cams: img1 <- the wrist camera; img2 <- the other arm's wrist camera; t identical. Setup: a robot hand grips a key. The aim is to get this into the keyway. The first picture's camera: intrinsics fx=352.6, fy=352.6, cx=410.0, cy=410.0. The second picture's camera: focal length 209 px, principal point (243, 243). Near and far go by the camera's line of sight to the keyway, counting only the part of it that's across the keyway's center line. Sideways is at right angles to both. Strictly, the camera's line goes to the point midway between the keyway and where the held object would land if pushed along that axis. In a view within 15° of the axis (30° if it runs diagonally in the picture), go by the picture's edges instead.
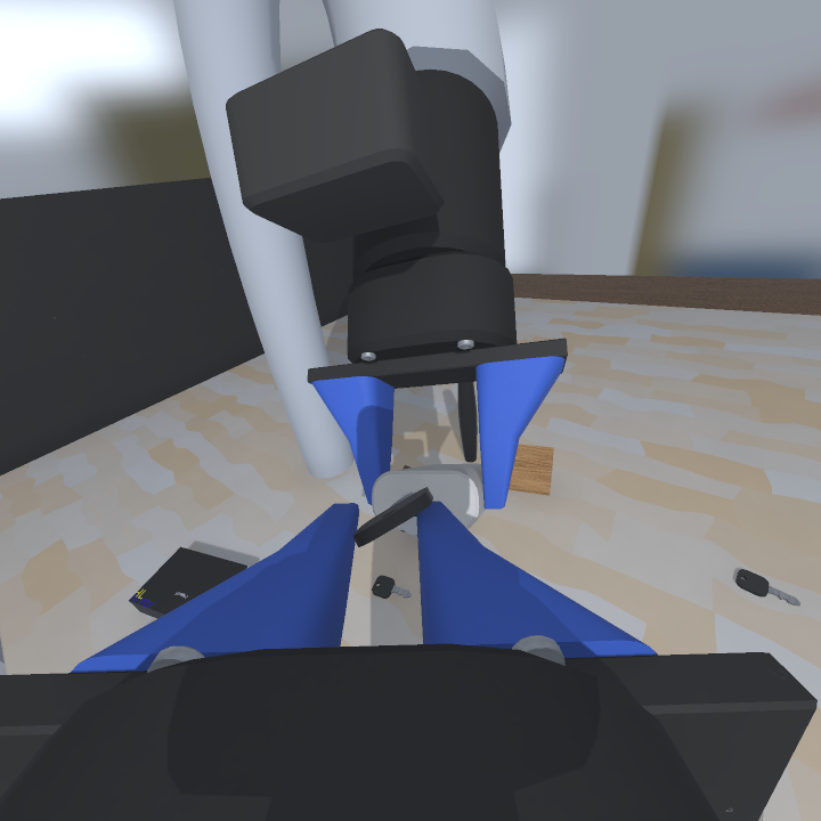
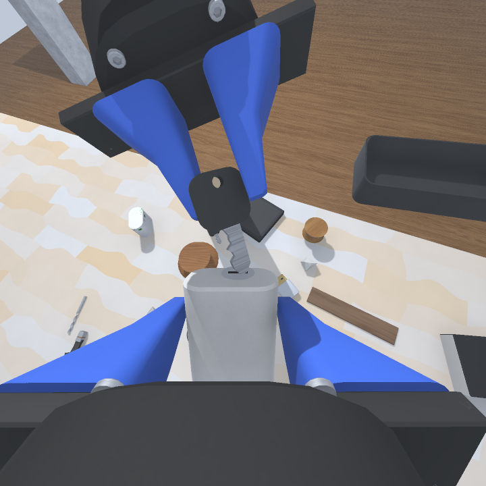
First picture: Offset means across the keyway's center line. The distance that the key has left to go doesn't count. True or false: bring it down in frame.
True

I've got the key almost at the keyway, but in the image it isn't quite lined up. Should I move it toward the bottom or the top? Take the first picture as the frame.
bottom

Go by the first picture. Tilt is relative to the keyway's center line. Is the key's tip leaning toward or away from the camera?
It's leaning away from the camera.

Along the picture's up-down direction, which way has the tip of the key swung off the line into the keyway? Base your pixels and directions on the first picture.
Upward

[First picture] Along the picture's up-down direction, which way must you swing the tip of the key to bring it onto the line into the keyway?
Downward

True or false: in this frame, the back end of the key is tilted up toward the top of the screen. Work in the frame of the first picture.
False

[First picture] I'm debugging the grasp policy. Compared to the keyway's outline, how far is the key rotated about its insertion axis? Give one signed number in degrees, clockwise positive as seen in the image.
-29°

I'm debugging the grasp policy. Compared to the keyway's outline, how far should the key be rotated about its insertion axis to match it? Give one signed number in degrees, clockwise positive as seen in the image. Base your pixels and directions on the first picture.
29°

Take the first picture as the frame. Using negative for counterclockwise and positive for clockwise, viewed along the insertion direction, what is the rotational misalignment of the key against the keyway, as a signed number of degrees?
-29°

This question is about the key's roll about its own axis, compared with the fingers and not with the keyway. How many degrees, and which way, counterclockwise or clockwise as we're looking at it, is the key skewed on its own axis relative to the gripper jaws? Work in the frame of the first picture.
29 degrees counterclockwise
